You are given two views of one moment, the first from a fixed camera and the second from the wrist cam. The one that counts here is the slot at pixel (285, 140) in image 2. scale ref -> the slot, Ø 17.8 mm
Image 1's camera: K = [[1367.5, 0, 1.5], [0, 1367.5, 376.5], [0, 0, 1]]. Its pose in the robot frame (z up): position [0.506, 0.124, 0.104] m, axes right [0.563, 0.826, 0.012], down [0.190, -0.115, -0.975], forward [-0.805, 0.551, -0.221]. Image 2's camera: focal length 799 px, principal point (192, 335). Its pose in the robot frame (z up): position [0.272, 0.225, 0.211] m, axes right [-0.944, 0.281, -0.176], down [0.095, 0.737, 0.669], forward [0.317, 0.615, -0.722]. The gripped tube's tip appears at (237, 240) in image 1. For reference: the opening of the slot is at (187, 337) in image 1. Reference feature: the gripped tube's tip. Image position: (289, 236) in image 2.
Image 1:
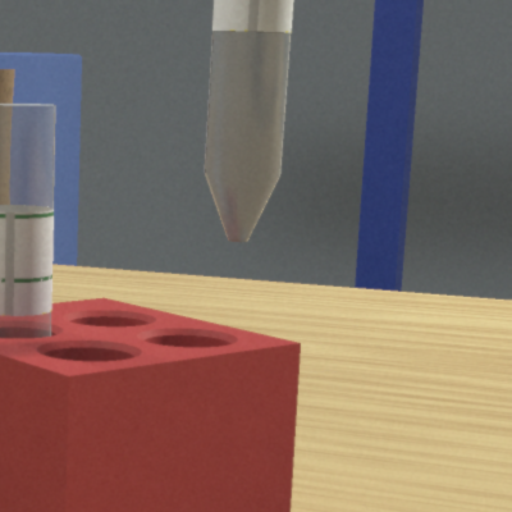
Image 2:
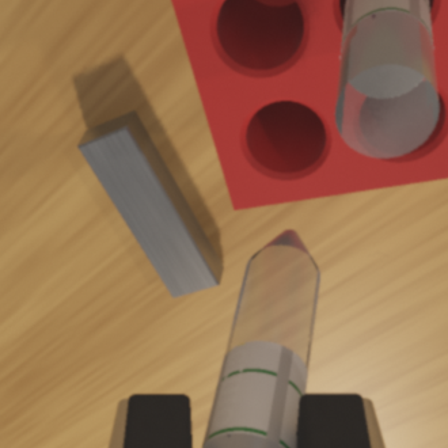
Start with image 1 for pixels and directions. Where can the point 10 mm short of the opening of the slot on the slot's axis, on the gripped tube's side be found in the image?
(189, 288)
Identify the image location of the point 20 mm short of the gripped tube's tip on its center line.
(244, 141)
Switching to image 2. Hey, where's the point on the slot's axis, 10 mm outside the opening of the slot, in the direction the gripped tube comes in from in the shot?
(280, 164)
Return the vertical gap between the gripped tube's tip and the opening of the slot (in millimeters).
19 mm
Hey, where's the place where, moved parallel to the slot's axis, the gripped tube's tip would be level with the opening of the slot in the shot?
(297, 189)
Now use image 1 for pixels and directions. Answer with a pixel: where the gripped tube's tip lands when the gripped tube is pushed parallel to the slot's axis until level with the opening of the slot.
(233, 331)
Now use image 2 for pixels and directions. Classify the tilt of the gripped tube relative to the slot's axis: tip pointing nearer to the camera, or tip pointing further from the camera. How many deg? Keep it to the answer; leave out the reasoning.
0°
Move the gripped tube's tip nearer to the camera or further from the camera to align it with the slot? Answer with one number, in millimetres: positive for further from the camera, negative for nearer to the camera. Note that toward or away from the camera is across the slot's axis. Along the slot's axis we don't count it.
-12
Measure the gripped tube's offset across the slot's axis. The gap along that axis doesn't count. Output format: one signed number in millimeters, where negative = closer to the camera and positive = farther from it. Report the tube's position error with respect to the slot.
12
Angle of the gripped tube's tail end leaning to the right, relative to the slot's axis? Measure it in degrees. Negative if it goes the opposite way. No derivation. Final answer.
-1
